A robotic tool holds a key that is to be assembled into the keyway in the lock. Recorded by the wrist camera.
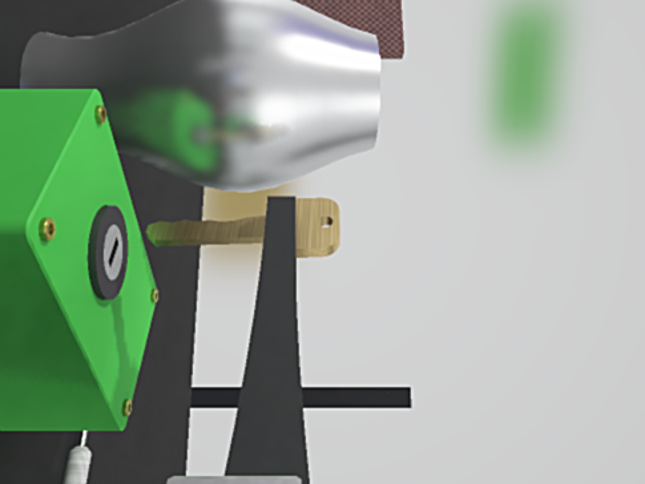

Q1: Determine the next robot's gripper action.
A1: Tilt the key's tail end 5 deg farther from the camera, pivoting on its tip. Move the key 5.5 mm down in the image and 0.7 mm closer to the camera. Then push it straight in.
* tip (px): (148, 231)
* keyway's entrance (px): (113, 252)
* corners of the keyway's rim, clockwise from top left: (116, 236), (118, 243), (110, 268), (107, 261)
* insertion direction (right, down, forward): [-1.00, 0.00, 0.00]
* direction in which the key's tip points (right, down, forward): [-1.00, 0.03, 0.08]
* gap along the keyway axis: 9.0 mm
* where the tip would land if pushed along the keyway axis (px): (114, 231)
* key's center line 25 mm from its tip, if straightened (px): (241, 231)
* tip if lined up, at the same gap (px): (147, 252)
